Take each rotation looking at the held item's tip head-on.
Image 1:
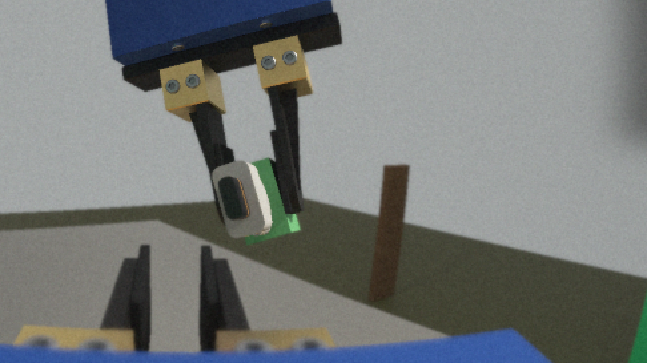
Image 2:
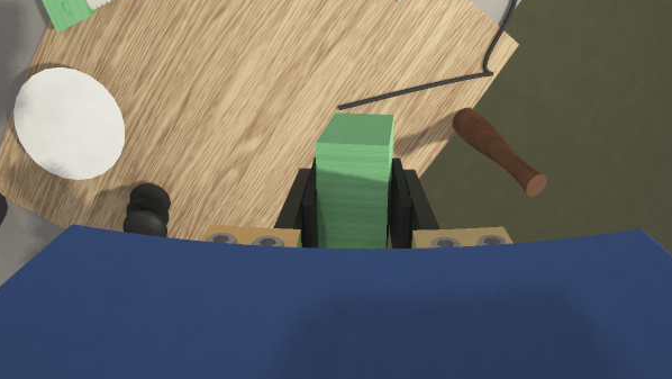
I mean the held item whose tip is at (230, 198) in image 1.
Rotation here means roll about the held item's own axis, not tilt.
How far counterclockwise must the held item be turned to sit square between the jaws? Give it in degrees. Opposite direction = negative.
-6.3
